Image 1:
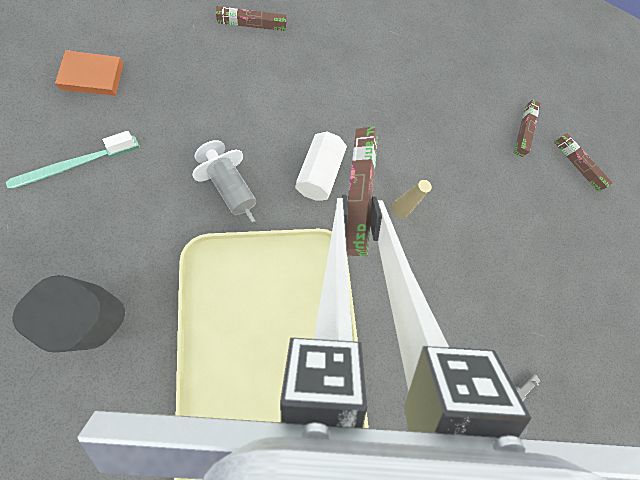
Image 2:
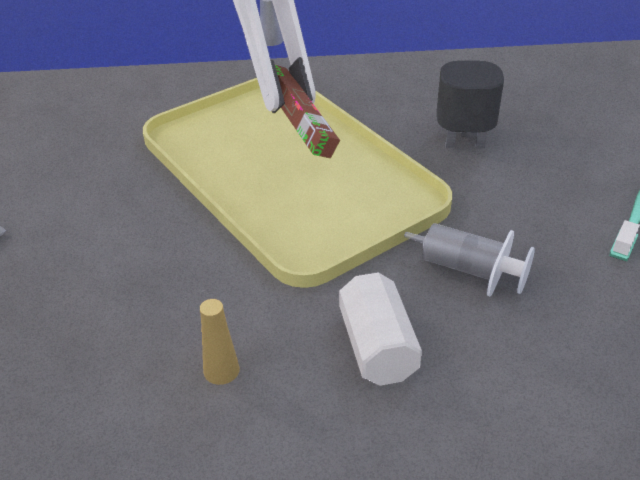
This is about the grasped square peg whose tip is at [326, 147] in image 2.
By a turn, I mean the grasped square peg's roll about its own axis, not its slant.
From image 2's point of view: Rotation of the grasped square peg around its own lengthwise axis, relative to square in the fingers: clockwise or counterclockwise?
Clockwise
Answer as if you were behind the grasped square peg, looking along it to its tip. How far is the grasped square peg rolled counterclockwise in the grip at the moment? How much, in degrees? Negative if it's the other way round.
19.4
